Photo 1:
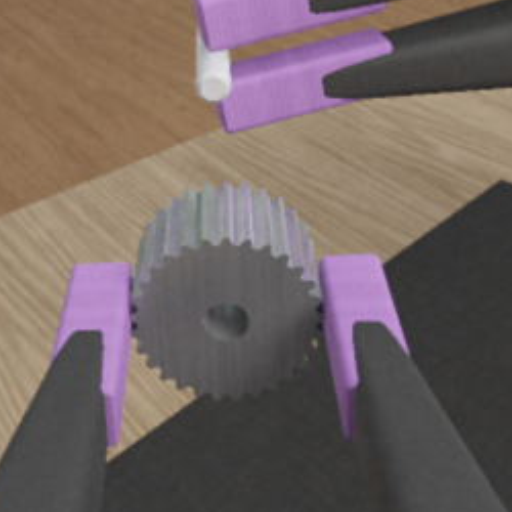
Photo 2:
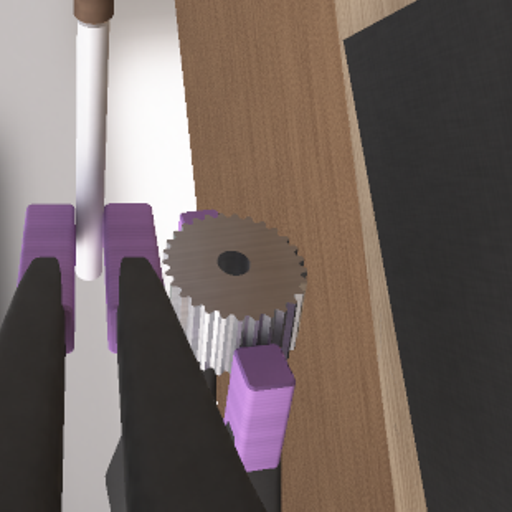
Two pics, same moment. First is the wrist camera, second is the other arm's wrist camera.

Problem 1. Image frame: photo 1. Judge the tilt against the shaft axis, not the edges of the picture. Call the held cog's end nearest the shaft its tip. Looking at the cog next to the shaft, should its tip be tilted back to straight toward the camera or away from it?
Its tip should be tilted back away from the camera.

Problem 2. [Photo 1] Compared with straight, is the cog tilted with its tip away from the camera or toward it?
It's tilted with its tip toward the camera.

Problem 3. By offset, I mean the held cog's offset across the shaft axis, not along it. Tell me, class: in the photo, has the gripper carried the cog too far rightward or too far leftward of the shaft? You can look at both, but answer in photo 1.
It has carried it too far rightward.

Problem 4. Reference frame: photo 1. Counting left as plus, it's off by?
-1 mm

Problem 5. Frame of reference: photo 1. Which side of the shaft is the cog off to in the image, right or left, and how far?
Right, 1 mm

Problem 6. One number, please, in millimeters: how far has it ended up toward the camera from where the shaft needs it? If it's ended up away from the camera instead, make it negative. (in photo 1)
-30 mm

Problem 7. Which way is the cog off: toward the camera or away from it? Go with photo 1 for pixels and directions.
Away from the camera, 30 mm.
